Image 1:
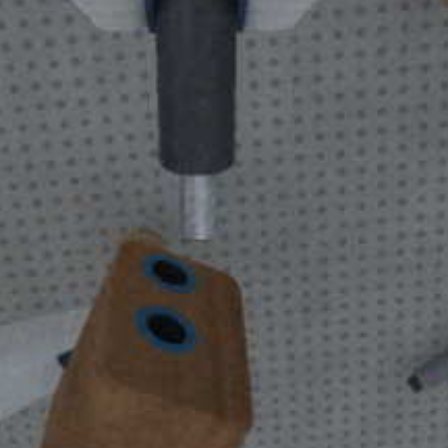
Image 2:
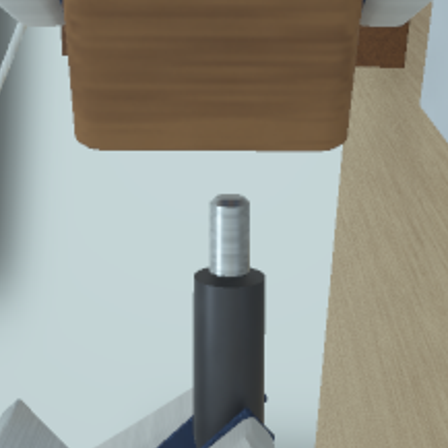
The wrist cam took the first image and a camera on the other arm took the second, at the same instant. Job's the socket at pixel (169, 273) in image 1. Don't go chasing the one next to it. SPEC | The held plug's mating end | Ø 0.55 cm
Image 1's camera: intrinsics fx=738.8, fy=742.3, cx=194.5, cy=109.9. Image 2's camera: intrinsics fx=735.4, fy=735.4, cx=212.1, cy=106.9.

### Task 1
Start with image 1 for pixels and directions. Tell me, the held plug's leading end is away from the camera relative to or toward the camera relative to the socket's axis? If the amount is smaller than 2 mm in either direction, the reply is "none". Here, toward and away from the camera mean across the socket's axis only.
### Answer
toward

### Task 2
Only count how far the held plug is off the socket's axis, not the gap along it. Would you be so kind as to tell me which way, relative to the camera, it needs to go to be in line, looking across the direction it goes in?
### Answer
Away from the camera

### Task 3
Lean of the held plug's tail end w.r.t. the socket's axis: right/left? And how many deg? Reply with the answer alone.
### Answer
left, 23°

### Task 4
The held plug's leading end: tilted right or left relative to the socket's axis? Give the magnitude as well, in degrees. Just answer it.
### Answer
right, 23°

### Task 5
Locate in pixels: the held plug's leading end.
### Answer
(197, 234)

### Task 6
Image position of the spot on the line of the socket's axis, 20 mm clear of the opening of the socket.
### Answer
(223, 159)

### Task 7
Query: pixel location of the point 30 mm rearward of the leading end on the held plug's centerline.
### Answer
(195, 14)

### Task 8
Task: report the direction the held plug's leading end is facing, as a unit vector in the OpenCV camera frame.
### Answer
[0.01, 0.94, 0.35]

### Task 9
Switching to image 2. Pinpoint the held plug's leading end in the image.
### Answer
(230, 196)

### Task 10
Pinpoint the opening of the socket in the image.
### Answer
(289, 120)

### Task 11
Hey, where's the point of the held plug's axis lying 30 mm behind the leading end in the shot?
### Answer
(228, 409)

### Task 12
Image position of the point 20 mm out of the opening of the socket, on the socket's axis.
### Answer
(281, 244)

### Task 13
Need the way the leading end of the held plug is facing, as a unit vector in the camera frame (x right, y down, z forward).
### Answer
[0.00, -1.00, -0.09]

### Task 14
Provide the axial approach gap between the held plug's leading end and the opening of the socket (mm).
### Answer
11.6 mm

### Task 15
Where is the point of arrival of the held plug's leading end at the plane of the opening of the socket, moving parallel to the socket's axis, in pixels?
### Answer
(232, 121)

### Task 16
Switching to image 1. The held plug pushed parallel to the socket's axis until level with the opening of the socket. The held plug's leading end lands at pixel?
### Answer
(165, 302)

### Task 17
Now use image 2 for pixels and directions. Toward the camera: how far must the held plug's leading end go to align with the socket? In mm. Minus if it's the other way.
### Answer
-1.1

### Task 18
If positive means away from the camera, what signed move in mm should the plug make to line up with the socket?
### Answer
+1.1 mm
